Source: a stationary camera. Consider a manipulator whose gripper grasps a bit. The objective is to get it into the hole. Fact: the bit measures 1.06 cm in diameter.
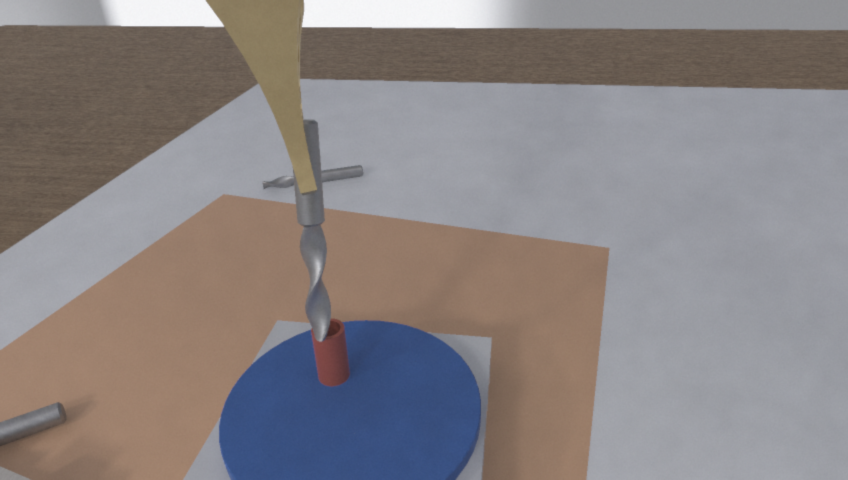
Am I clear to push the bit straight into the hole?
Not yet. Tilt the bit's rear end 3° to the left and 12° toward the viewer, pivoting on its lower end. Shift the bit 4 mm to the right and 6 mm away from the viewer. Then slide it straight in.
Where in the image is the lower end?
x=320, y=335
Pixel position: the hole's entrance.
x=327, y=328
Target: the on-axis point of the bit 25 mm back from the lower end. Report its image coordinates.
x=315, y=280
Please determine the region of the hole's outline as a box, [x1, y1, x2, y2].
[315, 320, 340, 336]
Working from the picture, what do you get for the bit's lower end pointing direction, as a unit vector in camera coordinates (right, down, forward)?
[0.02, 0.95, 0.30]
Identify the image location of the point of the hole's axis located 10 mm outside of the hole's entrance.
x=325, y=310
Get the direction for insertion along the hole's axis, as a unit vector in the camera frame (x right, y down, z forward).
[0.02, 0.86, 0.51]
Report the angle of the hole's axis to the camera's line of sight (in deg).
52°
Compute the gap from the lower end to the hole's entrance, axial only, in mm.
1 mm
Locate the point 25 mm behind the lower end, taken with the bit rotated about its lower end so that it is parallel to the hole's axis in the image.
x=313, y=287
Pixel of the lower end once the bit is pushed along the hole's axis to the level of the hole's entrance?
x=320, y=338
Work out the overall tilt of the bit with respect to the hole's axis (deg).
13°
